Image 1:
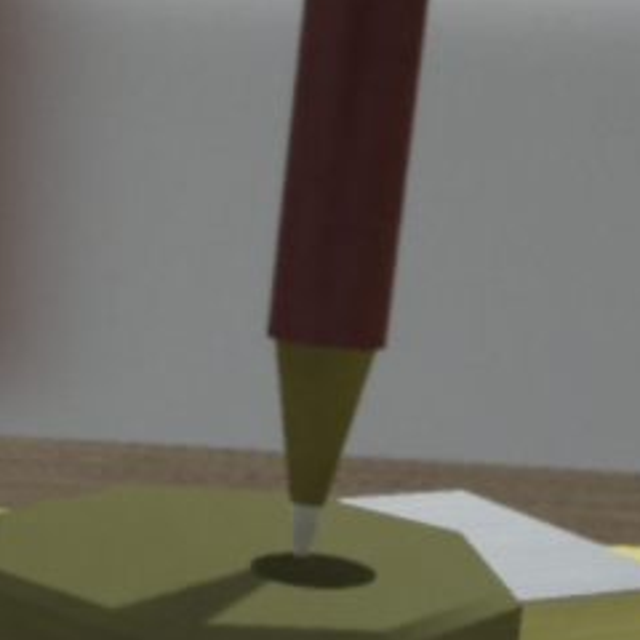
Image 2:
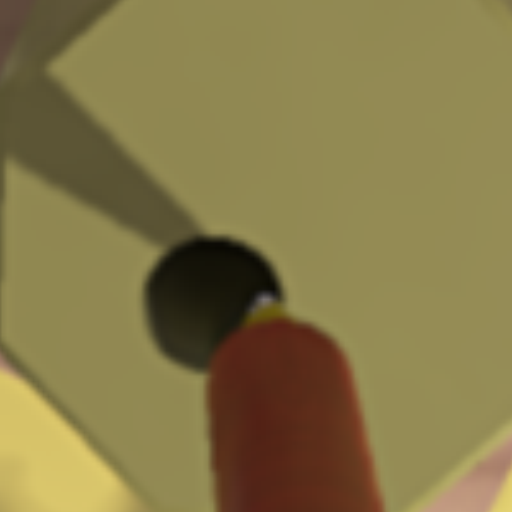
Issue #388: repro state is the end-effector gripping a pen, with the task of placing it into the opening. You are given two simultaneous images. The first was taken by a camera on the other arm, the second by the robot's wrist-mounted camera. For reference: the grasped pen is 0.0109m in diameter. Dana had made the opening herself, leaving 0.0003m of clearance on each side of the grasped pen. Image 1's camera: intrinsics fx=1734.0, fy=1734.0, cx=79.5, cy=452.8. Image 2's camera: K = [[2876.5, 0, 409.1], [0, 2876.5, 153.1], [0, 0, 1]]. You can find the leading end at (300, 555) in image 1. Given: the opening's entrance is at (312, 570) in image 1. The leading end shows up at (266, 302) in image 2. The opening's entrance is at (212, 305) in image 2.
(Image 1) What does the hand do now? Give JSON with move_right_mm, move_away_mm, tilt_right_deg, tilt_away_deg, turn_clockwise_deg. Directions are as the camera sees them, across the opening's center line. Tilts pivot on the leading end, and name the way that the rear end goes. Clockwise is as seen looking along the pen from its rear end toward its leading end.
{"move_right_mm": 1.1, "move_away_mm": -4.1, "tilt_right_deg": -2, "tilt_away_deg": -3, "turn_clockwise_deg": 0}
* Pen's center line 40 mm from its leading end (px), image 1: (352, 115)
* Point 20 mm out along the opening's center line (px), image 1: (329, 350)
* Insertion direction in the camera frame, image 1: [-0.05, 0.97, 0.22]
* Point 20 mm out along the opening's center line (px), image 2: (207, 380)
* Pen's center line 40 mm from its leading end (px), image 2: (296, 495)
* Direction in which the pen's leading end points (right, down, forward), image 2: [-0.10, -0.27, 0.96]
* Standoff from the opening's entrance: 0.2 mm
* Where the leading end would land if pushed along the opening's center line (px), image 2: (266, 301)
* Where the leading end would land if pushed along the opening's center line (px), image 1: (300, 556)
